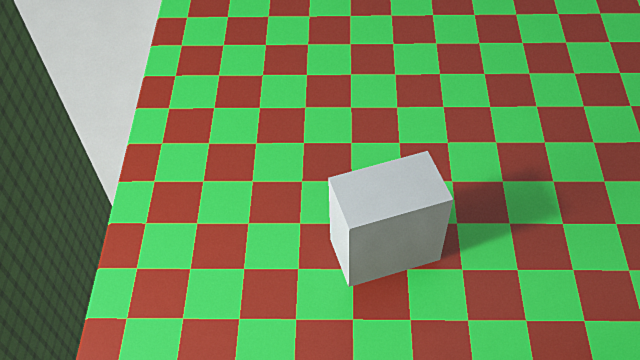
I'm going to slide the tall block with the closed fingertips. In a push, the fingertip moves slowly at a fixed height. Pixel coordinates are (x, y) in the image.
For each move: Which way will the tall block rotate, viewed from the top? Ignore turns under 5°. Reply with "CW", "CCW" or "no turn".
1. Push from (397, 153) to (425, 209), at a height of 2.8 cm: CW
